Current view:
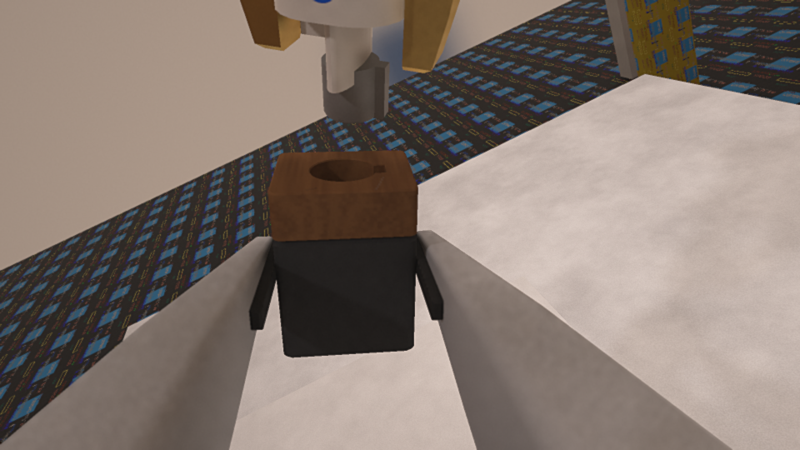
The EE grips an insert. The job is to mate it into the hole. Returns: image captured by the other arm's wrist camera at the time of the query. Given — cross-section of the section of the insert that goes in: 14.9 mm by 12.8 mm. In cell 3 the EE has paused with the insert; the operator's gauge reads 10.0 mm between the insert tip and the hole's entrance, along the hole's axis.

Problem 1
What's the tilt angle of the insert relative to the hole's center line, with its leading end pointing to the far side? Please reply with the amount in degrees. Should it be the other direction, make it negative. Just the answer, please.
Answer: 13.9
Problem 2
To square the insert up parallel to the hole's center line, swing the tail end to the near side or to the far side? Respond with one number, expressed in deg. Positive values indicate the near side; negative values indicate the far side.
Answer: -13.9
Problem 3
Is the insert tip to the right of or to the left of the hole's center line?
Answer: Right
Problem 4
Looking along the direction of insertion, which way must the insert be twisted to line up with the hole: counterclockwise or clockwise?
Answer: counterclockwise
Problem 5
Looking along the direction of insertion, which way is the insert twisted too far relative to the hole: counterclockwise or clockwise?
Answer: clockwise
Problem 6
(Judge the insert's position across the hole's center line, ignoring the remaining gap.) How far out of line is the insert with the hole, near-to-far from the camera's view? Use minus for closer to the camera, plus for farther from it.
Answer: +12.2 mm
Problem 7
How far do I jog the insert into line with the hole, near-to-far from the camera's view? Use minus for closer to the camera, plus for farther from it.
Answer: -12.2 mm
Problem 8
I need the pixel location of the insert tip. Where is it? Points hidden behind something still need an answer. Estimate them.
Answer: x=351, y=110
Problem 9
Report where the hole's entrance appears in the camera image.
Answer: x=343, y=169
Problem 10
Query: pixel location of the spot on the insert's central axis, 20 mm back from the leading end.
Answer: x=349, y=24
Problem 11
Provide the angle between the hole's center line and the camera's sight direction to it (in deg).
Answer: 70.3 deg
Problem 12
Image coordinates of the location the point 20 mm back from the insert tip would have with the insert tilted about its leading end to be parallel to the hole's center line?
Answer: x=348, y=19
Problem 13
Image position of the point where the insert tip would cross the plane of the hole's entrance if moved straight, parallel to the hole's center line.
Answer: x=352, y=151
